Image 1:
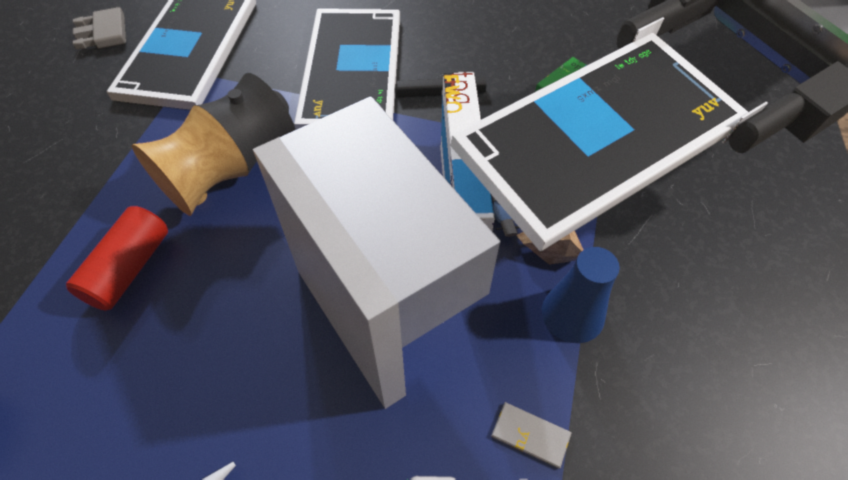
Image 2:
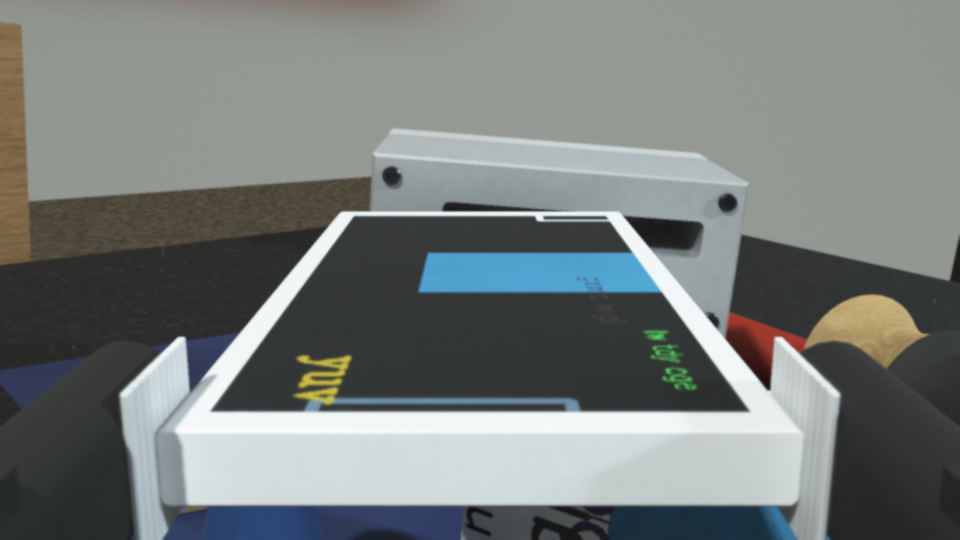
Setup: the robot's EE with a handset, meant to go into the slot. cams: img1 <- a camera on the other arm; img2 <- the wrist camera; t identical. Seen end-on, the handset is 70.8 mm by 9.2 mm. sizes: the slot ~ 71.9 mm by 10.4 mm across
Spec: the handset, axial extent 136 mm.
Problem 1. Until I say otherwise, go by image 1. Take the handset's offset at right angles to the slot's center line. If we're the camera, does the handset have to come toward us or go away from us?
away from us
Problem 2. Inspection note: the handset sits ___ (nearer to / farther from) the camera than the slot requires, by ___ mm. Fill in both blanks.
Nearer to, 16 mm
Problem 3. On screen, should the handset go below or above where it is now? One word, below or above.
above
